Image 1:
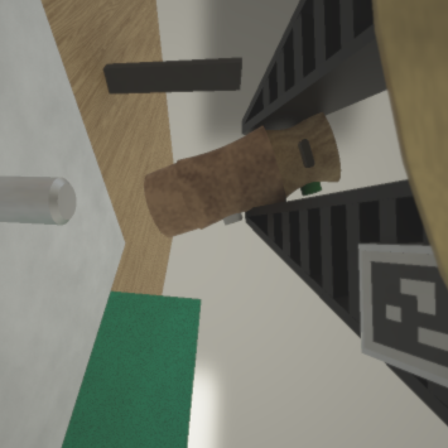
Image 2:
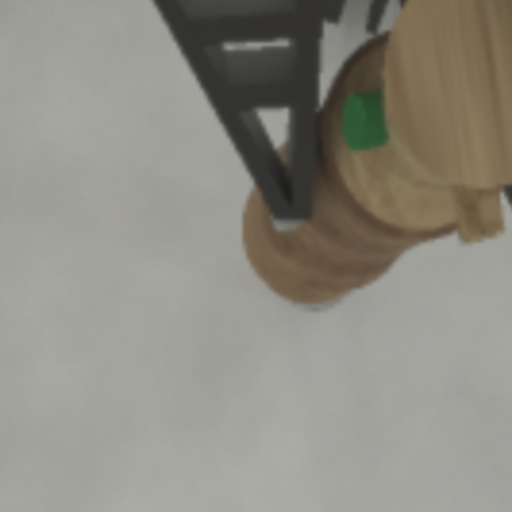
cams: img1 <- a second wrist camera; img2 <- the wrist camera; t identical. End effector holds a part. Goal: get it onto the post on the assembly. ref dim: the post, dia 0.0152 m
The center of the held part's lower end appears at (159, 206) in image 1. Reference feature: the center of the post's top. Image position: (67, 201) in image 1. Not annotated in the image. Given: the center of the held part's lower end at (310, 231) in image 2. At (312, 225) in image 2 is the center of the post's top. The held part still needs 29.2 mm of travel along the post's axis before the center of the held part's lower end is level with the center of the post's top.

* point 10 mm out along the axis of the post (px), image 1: (97, 202)
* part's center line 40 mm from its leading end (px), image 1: (290, 159)
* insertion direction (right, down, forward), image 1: [-0.98, -0.05, 0.17]
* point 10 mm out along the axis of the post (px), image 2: (312, 218)
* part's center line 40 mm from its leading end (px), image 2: (437, 118)
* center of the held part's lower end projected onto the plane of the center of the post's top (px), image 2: (312, 250)
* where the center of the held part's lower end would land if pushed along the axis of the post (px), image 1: (74, 202)
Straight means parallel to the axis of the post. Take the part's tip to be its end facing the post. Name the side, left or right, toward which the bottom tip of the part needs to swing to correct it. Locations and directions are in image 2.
right
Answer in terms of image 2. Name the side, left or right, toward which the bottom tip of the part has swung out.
left
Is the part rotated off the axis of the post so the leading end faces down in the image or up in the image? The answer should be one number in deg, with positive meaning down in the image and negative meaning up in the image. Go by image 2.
9
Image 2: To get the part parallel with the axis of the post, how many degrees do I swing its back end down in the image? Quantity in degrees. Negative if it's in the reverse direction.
9
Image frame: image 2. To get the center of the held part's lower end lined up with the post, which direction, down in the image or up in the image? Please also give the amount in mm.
up, 4.1 mm
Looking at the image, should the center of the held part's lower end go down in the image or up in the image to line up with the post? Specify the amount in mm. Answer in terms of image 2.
up, 4.1 mm
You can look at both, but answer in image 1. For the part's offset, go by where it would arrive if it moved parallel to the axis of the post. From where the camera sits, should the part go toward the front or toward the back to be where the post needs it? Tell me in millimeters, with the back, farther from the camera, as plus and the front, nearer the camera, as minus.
-4.1 mm
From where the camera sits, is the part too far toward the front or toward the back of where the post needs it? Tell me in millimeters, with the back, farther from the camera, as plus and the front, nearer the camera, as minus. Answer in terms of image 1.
+4.1 mm
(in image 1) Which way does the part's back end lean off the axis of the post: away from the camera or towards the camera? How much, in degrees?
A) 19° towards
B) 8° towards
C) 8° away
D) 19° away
B
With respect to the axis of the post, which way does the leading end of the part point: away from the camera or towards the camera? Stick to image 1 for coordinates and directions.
away
